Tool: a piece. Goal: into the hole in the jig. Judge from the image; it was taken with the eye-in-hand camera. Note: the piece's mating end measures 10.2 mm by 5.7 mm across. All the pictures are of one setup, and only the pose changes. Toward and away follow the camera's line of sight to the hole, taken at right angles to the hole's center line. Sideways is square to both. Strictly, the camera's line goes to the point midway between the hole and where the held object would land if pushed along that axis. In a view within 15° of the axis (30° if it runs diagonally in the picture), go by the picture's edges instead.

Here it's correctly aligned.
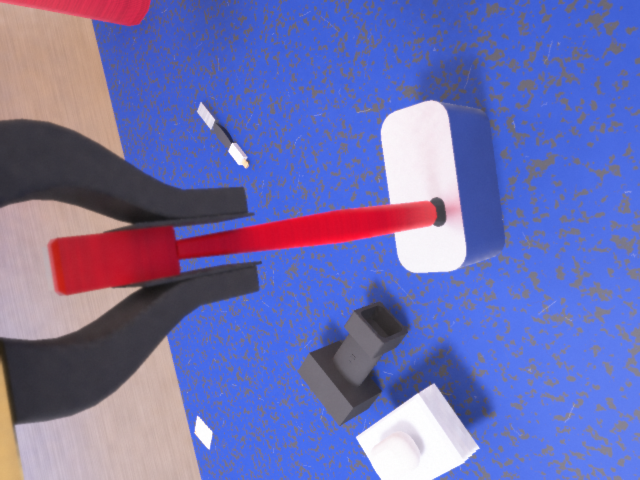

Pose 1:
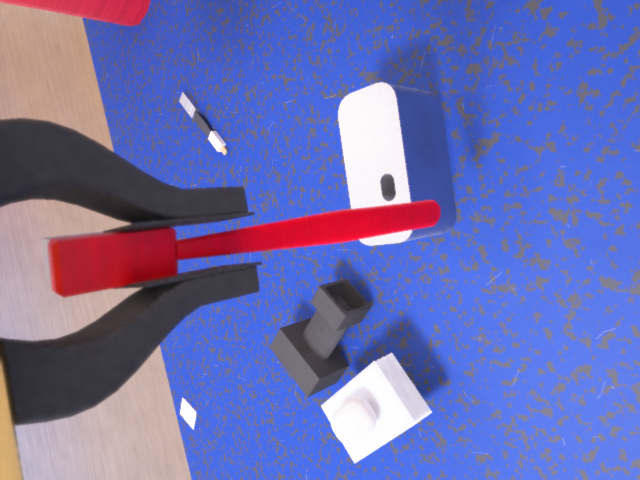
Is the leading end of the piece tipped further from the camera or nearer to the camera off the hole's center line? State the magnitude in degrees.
Nearer, 1°

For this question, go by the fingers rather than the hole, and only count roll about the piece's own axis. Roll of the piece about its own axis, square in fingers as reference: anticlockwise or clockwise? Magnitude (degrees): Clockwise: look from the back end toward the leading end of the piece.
Clockwise, 12°

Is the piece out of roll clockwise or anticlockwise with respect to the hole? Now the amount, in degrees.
Clockwise, 12°

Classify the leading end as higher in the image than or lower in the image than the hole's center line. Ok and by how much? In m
Lower, 0.0121 m

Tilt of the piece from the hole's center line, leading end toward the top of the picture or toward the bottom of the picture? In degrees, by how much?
0°

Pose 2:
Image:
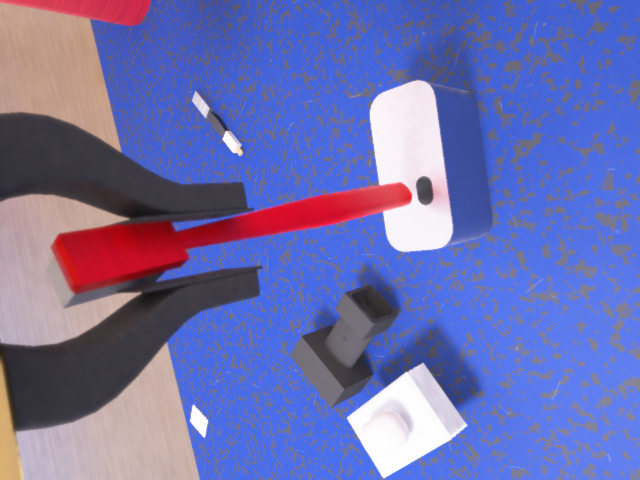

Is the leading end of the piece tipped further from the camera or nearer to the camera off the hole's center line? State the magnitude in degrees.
Further, 6°

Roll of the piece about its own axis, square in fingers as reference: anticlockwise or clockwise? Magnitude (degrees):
Anticlockwise, 25°

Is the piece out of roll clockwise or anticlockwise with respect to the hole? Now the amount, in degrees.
Anticlockwise, 25°

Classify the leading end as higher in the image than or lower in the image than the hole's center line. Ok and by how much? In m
Lower, 0.0003 m

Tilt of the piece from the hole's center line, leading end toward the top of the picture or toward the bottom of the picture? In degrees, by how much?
Up, 3°

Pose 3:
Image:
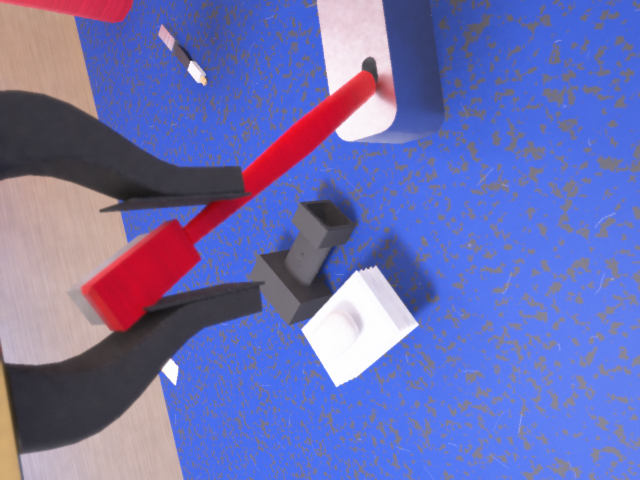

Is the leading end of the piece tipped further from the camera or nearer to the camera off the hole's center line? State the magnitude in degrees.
Further, 20°

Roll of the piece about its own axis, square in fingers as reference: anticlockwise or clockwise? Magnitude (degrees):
Anticlockwise, 2°

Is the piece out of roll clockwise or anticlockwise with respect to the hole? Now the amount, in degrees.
0°

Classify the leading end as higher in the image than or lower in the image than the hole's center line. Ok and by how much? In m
Lower, 0.0029 m

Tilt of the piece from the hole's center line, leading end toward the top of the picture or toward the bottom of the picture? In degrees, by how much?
Up, 21°

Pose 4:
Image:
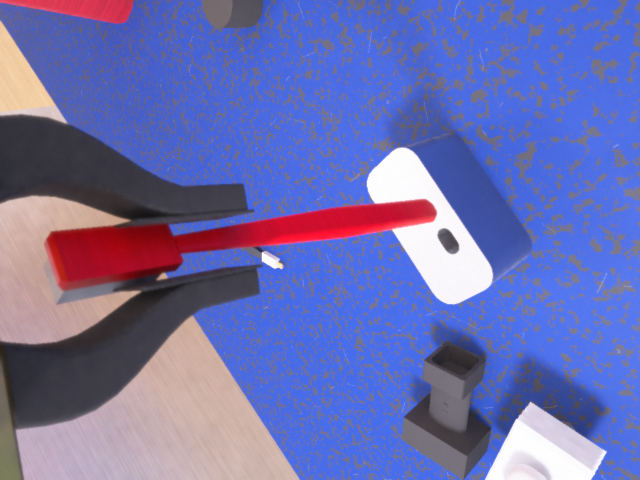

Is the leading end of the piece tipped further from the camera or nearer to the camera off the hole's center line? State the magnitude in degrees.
Further, 8°

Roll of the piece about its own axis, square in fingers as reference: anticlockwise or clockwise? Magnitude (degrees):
Anticlockwise, 25°

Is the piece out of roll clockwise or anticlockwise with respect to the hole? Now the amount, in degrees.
Anticlockwise, 1°

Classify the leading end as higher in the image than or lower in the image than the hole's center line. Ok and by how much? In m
Higher, 0.0141 m

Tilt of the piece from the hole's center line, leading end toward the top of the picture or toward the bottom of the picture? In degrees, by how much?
Down, 9°

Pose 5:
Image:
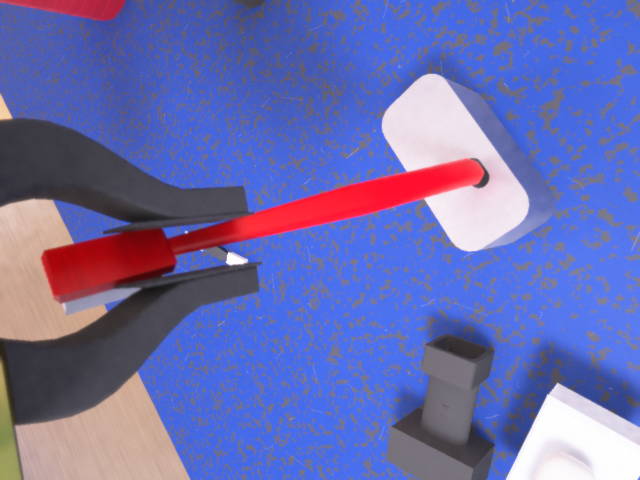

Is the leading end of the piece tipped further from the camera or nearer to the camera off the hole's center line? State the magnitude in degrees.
Nearer, 15°

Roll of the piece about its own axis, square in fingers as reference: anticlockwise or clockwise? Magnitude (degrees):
Anticlockwise, 29°

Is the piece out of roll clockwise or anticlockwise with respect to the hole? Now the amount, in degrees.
Anticlockwise, 2°

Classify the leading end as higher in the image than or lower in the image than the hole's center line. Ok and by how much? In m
Higher, 0.0014 m

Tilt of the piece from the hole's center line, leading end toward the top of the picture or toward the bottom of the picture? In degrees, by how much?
Up, 14°

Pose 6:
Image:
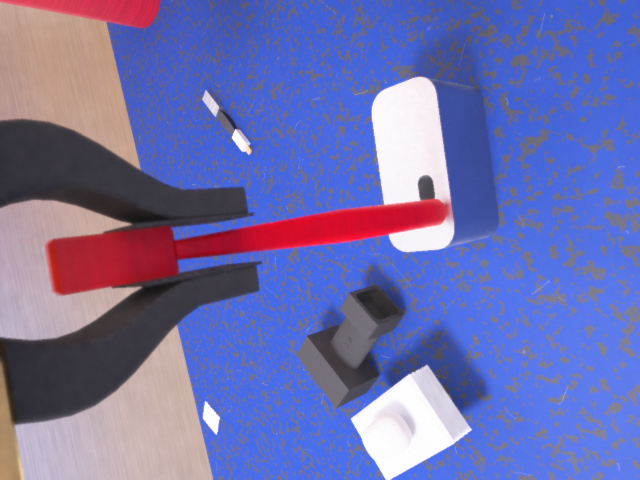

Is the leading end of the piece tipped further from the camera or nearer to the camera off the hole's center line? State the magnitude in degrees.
0°

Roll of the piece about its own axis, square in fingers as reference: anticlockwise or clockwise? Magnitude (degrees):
0°

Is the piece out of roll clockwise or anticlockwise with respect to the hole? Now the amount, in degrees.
0°

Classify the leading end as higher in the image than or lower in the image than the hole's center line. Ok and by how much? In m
Lower, 0.0091 m

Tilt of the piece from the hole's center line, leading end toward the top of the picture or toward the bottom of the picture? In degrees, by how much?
0°
